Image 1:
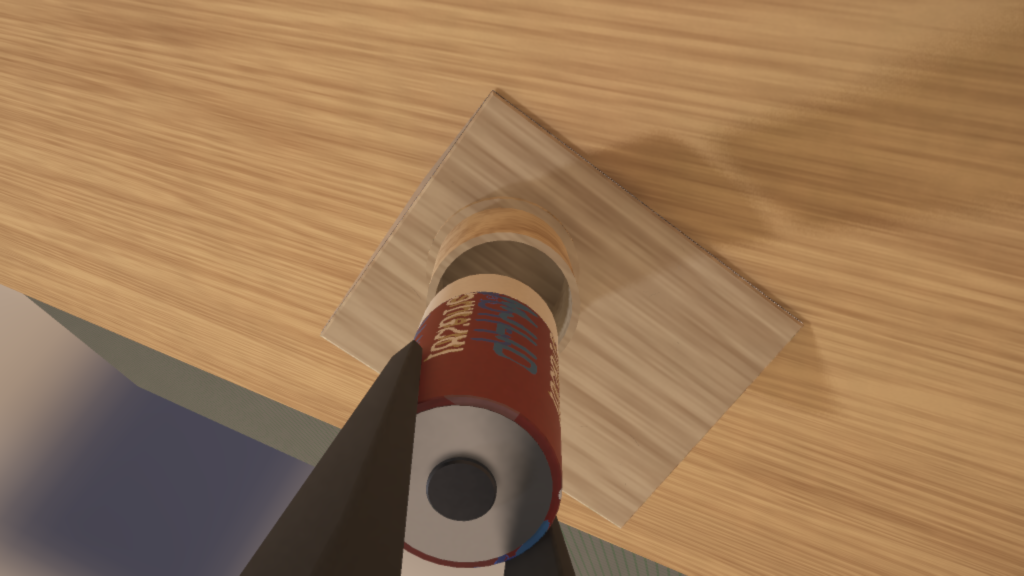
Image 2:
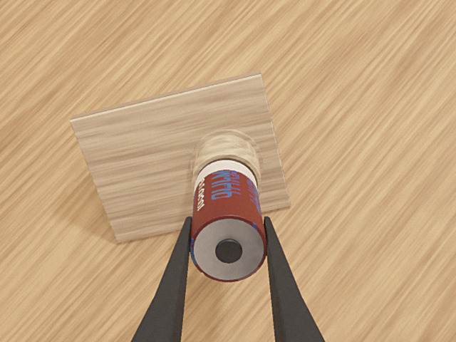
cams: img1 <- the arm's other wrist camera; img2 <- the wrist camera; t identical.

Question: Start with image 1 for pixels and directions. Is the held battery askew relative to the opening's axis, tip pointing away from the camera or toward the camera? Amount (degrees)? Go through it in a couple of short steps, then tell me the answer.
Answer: If it were straight, the held battery would be seen about 22° from end-on
It's seen about 23° from end-on
Its back end leans 23 - 22 = 1° away from the camera, so its tip points toward the camera
So: 1° toward
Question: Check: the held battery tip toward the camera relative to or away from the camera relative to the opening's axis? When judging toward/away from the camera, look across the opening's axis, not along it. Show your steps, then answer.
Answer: Image 1: tip at (488, 338), opening at (503, 307)
Image 2: tip at (225, 188), opening at (226, 186)
Let g be the gap along the axis, d the offset away from image 1's camera, and s the offset to the right in image 1
s ≈ -2.8 mm
In image 1 it looks 5.9 mm out along the axis: 0.33 g + 0.94 d + 0.03 s = 5.9
In image 2 it looks 1.0 mm out along the axis: 0.46 g - 0.57 d + 0.68 s = 1.0
Solving: g = 9.9 mm, d = 2.9 mm
So: away
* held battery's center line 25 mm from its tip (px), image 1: (477, 398)
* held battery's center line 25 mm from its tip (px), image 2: (227, 216)
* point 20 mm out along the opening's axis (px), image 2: (226, 209)
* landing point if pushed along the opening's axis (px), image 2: (225, 178)
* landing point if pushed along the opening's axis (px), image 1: (489, 320)
